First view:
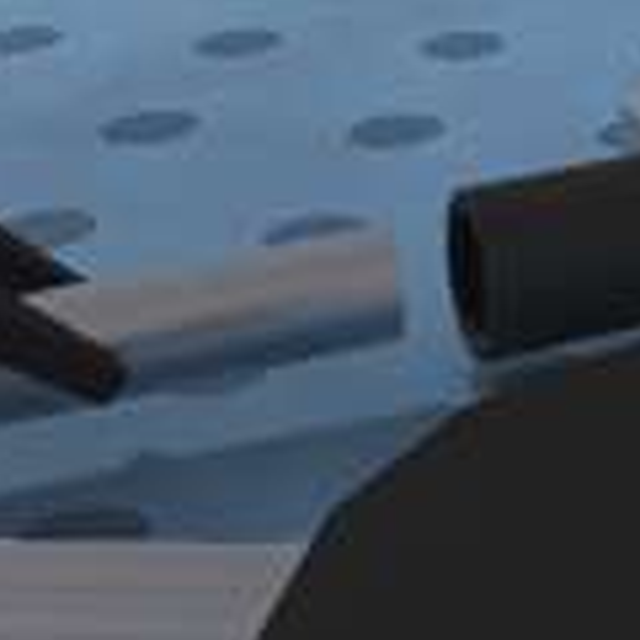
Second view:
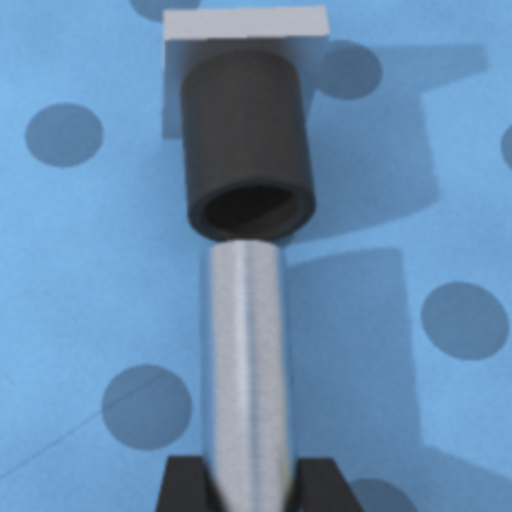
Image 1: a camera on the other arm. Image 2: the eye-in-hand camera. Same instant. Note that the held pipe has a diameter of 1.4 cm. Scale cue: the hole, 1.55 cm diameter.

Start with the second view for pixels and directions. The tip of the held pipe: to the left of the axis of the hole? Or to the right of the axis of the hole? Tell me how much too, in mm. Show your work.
Leading end at (242, 261), hole at (251, 214)
Gap along the axis ≈ 8.8 mm
Pushed straight in, it lands at (237, 214)
Its miss has a component of 13.8 px to the left
Scale that way ≈ 6.1 px/mm
Offset = 13.8 / 6.1 = 2.3 mm
Final answer: Left, 2.3 mm
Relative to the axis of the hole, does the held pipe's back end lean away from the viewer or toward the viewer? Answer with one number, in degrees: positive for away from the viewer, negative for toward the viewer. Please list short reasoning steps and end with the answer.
Leading end at (242, 261)
30 mm back along its center line: (248, 441)
If it were straight, that would be at (258, 440)
The difference has a component of 0.3 px away from the viewer
At about 2.01 px/mm, that's 0.3 / 2.01 = 0.1 mm
Its back end leans asin(0.1 / 30) = 0° that way
Final answer: 0
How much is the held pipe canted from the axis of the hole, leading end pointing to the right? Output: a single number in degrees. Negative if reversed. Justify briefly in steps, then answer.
Leading end at (242, 261)
30 mm back along its center line: (248, 441)
If it were straight, that would be at (258, 440)
The difference has a component of 9.9 px to the left
At about 6.83 px/mm, that's 9.9 / 6.83 = 1.4 mm
Its back end leans asin(1.4 / 30) = 3° that way, so its leading end points to the right
Final answer: 3
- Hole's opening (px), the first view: (467, 275)
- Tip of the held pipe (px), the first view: (392, 282)
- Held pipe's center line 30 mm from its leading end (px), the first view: (139, 334)
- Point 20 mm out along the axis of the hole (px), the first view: (305, 310)
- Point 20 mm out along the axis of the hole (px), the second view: (262, 324)
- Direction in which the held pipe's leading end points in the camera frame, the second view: [0.01, -0.91, 0.41]
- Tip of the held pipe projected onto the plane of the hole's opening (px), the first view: (462, 268)
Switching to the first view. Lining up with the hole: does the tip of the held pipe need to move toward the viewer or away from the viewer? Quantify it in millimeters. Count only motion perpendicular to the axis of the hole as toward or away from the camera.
Toward, 2.1 mm
